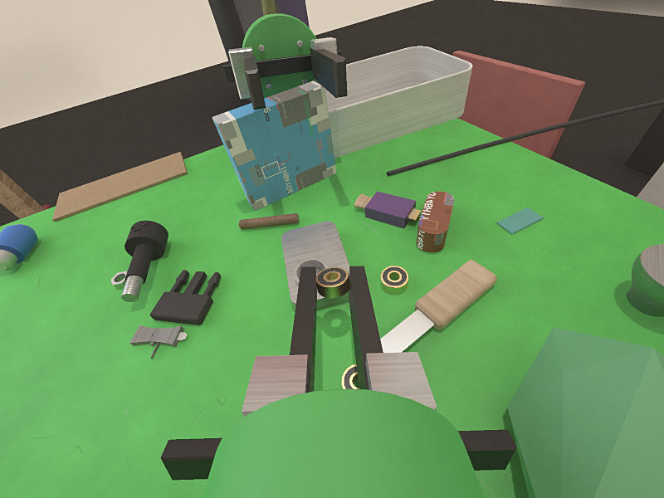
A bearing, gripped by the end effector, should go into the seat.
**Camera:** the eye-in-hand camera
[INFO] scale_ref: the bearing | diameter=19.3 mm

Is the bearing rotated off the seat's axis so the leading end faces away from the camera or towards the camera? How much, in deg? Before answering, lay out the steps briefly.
If it were straight, the bearing would be seen about 36° from end-on
It's seen about 52° from end-on
Its rear end leans 52 - 36 = 16° away from the camera, so its leading end points towards the camera
=> 16 deg towards

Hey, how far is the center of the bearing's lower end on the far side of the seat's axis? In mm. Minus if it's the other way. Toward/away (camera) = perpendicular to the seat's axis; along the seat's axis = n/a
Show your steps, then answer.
Leading end at (333, 287), seat at (310, 271)
Gap along the axis ≈ 18.8 mm
Pushed straight in, it lands at (337, 304)
Its miss has a component of 39.0 px towards the camera
Scale that way ≈ 1.22 px/mm
Offset = 39.0 / 1.22 = 32.0 mm
=> -32.0

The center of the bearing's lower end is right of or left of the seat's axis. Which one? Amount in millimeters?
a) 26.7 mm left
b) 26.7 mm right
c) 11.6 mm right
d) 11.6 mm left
c
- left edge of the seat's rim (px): (296, 274)
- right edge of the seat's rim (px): (324, 267)
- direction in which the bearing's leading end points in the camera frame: [0.14, 0.85, 0.51]
